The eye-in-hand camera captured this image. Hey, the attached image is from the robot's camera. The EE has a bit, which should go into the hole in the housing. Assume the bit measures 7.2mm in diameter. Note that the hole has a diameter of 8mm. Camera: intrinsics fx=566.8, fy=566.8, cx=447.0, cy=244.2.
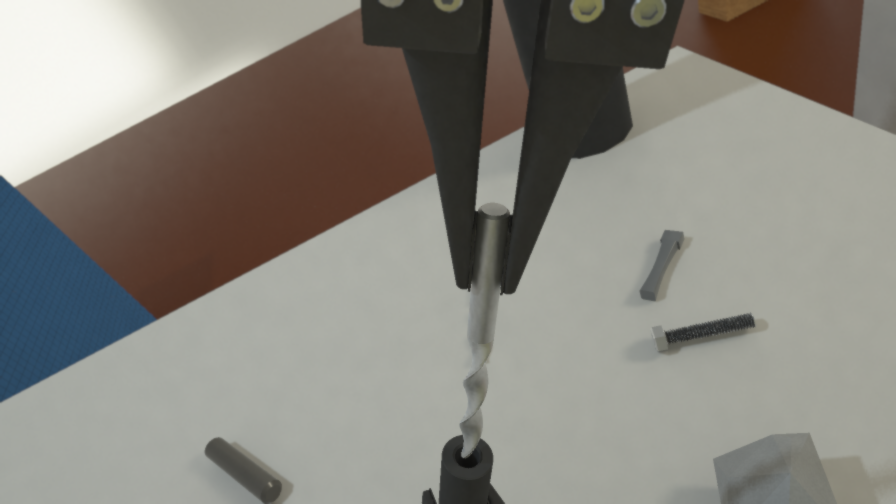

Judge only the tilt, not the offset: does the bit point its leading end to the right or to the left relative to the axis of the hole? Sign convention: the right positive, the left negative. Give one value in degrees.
0
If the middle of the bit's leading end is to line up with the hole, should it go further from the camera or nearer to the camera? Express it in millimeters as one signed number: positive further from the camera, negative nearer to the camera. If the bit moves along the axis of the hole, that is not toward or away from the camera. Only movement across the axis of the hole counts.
0.0
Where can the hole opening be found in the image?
[467, 455]
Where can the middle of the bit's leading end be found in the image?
[468, 449]
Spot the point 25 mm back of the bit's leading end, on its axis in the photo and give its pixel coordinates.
[474, 394]
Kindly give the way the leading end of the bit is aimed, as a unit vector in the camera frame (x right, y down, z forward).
[-0.05, 0.83, 0.56]
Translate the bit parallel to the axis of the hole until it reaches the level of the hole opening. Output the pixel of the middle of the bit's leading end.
[467, 455]
